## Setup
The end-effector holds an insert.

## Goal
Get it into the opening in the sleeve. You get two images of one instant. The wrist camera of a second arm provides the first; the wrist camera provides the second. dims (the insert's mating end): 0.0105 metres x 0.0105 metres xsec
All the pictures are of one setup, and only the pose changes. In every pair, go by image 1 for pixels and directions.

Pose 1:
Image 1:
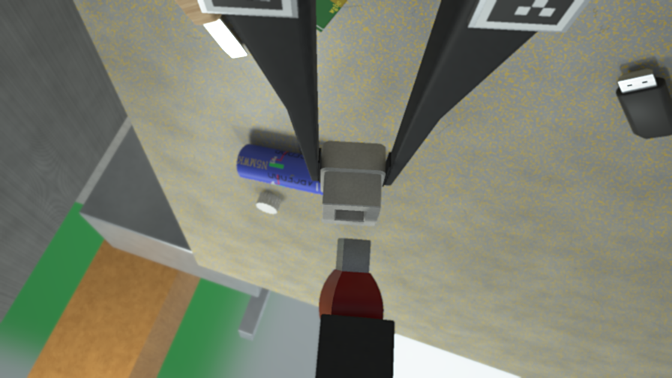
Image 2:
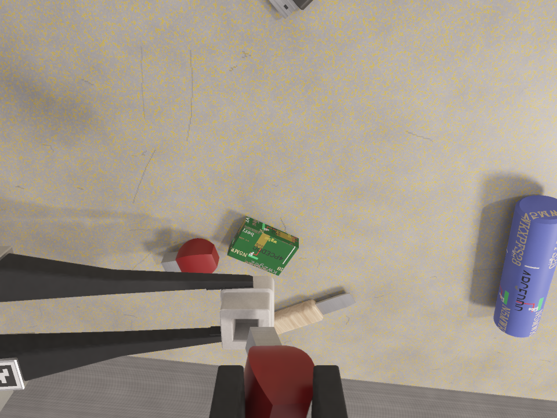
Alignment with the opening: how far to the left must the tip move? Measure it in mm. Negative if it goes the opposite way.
1.9

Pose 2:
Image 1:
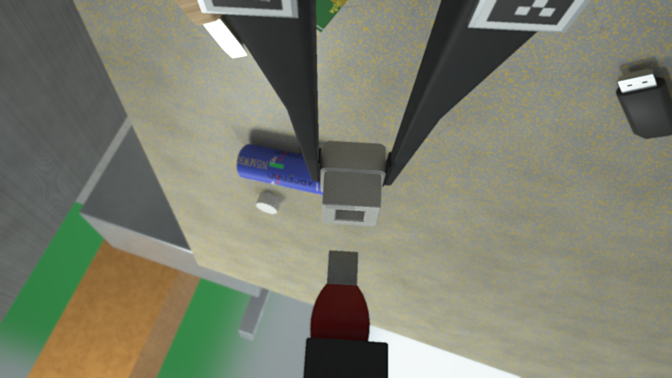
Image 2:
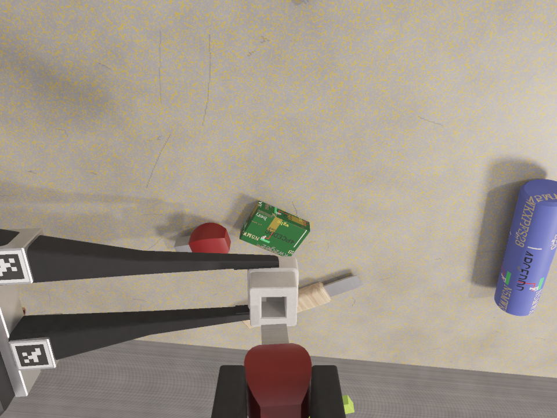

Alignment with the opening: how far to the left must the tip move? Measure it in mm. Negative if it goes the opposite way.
-1.9

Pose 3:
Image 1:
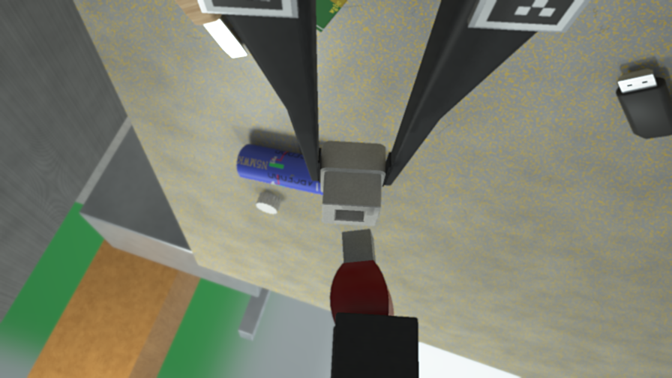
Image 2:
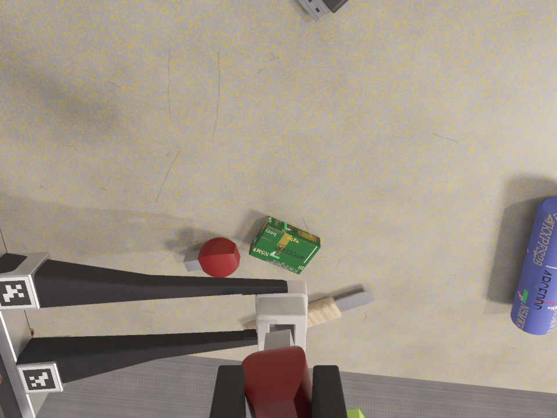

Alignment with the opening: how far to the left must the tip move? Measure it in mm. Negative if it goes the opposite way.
3.2

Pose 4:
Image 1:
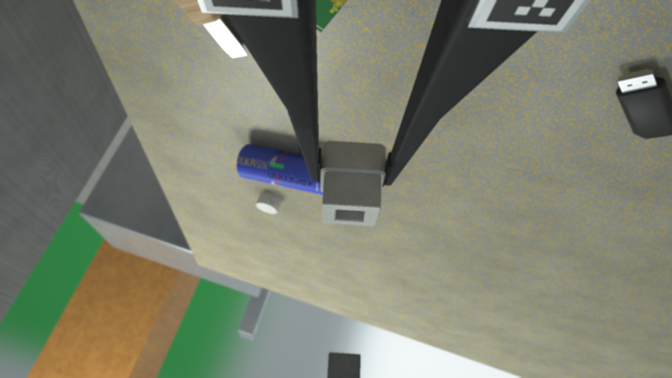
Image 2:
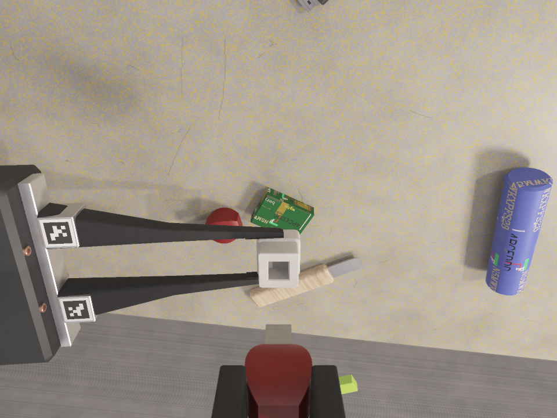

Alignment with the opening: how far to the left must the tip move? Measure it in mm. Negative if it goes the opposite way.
0.0

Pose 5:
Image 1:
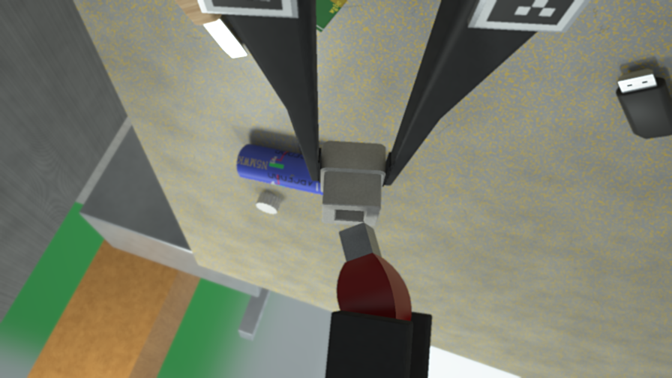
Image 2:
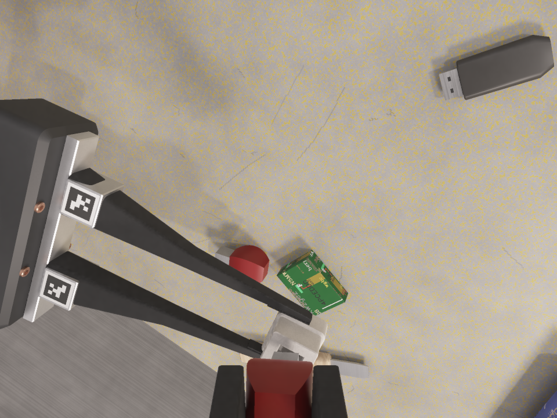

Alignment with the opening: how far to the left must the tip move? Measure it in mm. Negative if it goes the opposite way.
2.5
